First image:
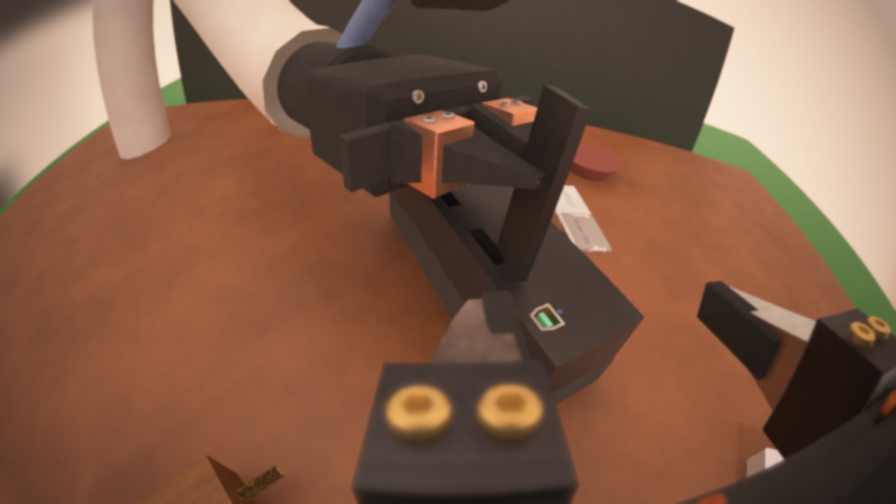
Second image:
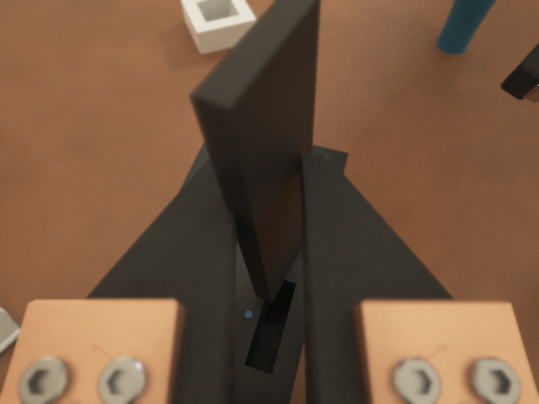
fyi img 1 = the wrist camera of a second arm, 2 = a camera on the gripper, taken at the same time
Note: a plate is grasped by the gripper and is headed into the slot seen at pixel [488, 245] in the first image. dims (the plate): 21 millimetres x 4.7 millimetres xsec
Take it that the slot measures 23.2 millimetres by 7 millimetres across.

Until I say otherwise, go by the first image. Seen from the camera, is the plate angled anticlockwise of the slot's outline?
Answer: No
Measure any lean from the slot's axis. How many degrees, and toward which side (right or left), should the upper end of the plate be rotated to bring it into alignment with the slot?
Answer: 4° to the left
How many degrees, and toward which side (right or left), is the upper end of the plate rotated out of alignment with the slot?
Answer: 4° to the right
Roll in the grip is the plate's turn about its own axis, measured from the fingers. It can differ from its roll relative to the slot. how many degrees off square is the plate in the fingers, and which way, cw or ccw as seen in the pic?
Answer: 29° cw
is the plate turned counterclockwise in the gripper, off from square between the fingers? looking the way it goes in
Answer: no
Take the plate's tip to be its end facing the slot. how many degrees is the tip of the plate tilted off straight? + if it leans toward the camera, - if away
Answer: +3°
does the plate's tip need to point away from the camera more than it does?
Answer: yes
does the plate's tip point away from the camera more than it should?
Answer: no
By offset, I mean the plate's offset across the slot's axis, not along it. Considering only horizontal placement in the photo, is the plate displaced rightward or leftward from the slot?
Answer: It's displaced rightward.
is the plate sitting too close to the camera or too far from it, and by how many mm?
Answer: too close to the camera, 10.1 mm
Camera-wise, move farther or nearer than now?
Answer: Farther
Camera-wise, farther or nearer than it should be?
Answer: Nearer
